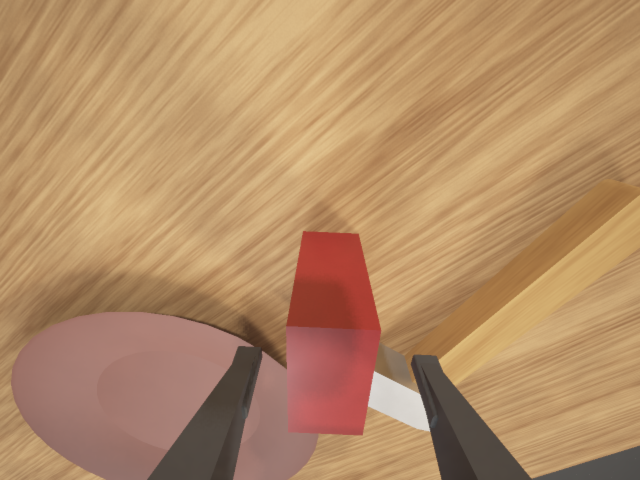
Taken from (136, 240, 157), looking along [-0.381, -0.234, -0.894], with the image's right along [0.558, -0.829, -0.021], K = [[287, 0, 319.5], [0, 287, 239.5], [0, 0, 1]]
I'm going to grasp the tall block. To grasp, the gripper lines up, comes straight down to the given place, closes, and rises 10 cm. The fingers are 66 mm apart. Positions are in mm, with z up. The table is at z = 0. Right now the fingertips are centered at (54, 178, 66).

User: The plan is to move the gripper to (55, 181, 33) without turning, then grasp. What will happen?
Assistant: It's held firmly, and lifts cleanly.

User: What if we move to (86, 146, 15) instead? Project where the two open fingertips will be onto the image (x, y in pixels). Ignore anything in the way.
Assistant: (354, 272) and (466, 278)

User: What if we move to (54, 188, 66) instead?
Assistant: (242, 342) and (393, 349)

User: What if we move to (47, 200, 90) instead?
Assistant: (185, 389) and (367, 398)

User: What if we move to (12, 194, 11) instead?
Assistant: (227, 312) and (327, 317)

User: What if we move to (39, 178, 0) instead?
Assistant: (271, 286) and (369, 291)

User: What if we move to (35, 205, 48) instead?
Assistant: (203, 322) and (334, 329)
